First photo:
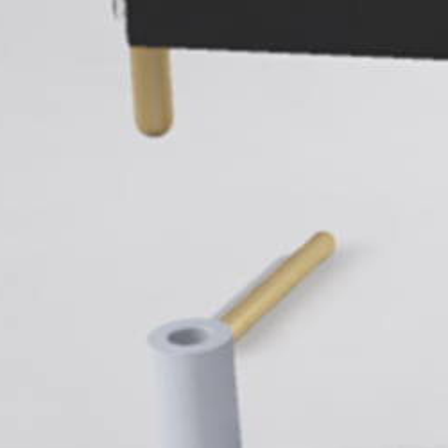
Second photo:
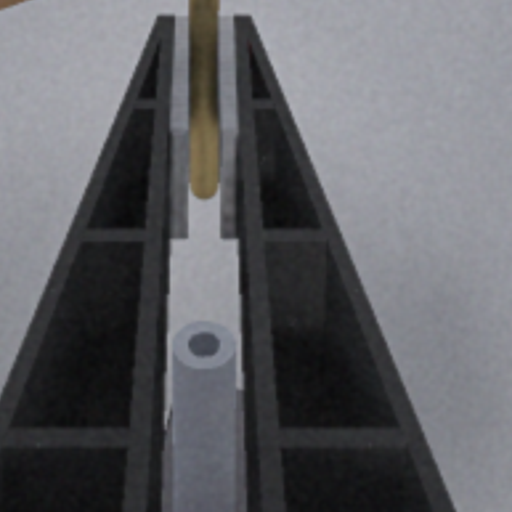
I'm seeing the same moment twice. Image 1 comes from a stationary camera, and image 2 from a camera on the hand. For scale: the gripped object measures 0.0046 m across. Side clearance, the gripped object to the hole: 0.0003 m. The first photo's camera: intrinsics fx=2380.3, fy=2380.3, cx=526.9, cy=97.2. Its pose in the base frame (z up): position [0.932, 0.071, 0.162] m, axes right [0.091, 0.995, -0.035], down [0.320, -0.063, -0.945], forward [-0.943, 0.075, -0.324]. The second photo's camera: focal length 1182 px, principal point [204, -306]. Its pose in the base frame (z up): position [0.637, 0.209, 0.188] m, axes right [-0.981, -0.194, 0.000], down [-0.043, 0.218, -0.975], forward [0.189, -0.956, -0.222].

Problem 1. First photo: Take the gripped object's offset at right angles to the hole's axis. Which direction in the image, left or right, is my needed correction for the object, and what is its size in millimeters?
Right, 1.9 mm
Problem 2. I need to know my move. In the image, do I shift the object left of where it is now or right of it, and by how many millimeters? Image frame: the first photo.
Right of it, 1.9 mm
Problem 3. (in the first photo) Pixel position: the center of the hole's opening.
[189, 335]
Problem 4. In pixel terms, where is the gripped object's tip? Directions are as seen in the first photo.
[155, 136]
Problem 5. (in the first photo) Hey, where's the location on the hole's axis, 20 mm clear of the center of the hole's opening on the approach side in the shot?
[175, 179]
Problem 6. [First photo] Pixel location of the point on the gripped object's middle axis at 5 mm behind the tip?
[152, 95]
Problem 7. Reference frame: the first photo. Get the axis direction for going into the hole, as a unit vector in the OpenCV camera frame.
[0.04, 0.95, 0.32]
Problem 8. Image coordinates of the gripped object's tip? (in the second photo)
[204, 196]
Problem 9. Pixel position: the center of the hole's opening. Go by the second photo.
[204, 344]
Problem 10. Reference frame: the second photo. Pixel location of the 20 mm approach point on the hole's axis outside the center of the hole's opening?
[204, 235]
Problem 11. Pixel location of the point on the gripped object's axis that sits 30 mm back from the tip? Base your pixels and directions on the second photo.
[204, 24]
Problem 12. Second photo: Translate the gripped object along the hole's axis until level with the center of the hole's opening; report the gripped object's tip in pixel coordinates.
[204, 335]
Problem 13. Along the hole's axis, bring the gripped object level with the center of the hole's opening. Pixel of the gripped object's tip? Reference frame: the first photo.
[173, 338]
